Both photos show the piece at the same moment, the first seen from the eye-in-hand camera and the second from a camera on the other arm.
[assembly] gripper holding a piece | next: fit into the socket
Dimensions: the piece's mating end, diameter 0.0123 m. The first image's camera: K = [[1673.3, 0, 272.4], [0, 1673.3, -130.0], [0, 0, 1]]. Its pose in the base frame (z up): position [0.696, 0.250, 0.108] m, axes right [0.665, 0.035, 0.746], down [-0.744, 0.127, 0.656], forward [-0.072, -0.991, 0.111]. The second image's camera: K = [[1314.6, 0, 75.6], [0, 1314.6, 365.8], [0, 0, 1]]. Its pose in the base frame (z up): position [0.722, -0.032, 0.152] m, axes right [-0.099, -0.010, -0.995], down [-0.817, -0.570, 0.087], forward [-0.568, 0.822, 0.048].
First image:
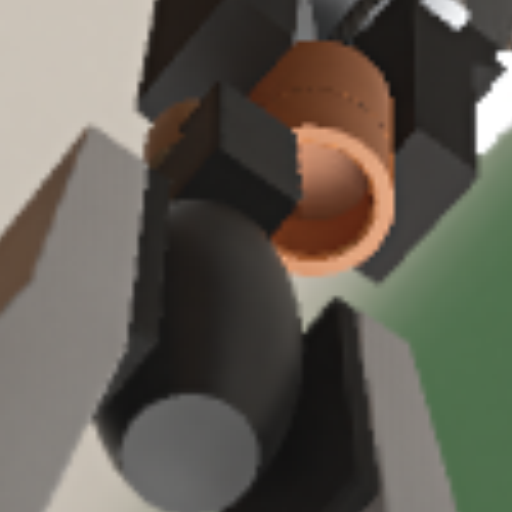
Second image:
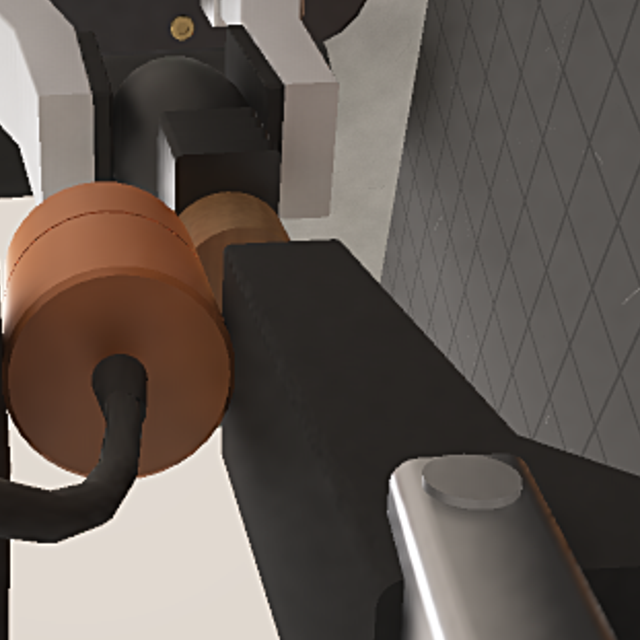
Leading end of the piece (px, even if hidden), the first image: [201, 150]
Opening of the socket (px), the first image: [310, 202]
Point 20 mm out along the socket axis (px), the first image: [303, 302]
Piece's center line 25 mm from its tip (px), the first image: [197, 258]
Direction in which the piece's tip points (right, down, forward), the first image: [-0.03, -0.24, 0.97]
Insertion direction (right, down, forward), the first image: [0.05, -0.30, 0.95]
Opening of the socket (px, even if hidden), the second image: [101, 276]
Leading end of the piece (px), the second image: [239, 283]
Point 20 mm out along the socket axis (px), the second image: [90, 214]
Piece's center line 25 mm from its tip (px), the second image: [200, 187]
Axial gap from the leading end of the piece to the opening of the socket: 1.4 mm
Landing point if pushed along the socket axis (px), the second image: [242, 288]
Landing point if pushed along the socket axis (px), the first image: [202, 144]
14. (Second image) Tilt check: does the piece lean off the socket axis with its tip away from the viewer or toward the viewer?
Away
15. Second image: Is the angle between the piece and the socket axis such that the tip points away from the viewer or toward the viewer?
Away
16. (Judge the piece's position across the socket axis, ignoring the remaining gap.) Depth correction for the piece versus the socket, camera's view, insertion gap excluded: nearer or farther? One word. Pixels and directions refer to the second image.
nearer
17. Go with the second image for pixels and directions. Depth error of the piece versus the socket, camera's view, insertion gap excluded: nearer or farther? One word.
farther
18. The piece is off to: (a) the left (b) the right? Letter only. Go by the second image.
b
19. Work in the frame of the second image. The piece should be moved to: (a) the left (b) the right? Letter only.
a
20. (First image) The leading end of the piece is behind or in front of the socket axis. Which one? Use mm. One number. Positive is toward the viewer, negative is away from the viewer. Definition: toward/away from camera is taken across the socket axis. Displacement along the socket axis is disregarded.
5.2
